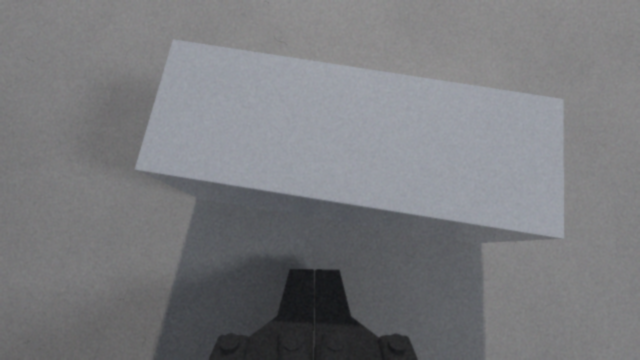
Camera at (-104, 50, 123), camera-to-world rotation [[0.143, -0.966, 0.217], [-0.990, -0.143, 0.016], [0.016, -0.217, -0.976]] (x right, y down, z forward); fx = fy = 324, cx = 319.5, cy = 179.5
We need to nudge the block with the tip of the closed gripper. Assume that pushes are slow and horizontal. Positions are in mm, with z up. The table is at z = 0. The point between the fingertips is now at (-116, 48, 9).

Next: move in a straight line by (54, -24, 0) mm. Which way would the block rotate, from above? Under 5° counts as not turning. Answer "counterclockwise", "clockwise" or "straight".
counterclockwise
